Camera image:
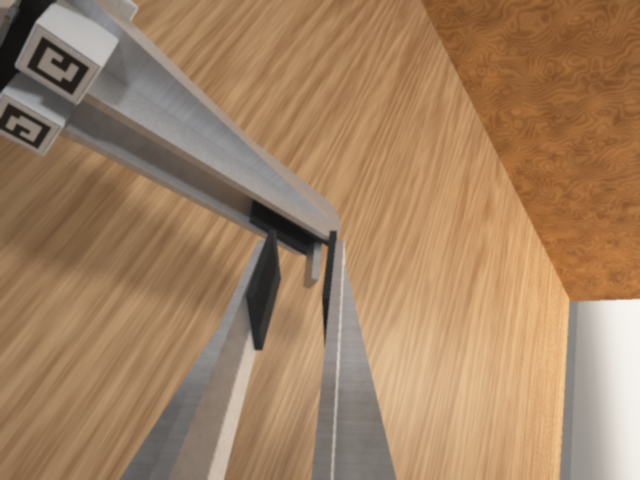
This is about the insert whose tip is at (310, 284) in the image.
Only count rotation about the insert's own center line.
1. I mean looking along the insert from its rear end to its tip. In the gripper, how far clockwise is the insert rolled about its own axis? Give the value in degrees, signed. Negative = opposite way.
18
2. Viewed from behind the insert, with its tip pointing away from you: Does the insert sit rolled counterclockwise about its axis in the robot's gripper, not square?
No
